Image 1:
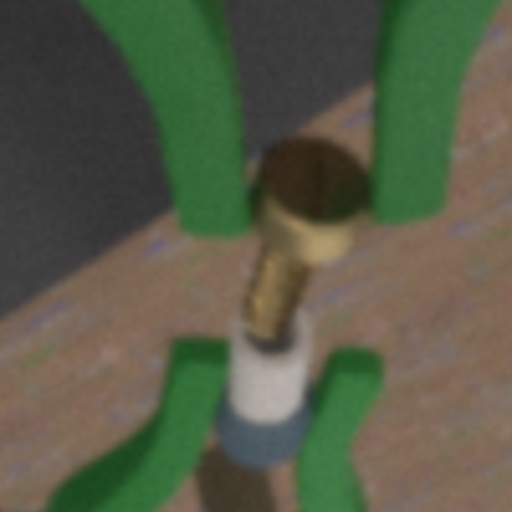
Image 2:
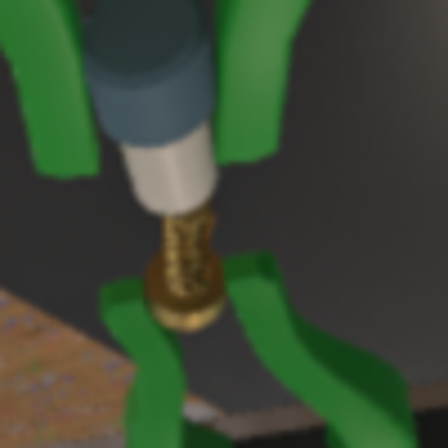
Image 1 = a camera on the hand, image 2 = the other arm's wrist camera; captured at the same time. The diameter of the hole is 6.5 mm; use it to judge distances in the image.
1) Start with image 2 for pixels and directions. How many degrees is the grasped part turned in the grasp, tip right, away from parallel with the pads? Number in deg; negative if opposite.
+16
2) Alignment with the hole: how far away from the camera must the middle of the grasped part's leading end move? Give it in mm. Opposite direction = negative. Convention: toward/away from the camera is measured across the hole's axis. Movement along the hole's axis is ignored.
+0.8
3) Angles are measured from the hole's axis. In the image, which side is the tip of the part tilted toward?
Right
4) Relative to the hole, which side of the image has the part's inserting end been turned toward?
Right
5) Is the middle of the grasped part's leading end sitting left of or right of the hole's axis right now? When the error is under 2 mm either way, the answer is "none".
none
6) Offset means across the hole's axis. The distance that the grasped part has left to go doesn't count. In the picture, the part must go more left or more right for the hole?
More left
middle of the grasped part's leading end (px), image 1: [266, 315]
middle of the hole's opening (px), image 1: [272, 331]
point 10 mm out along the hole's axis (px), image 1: [278, 280]
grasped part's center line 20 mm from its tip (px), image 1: [310, 196]
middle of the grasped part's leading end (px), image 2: [188, 204]
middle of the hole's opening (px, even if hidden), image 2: [175, 178]
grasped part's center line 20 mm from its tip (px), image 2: [185, 287]
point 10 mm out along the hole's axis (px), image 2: [186, 225]
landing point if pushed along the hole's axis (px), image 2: [183, 182]
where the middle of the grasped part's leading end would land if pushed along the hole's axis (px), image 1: [264, 337]
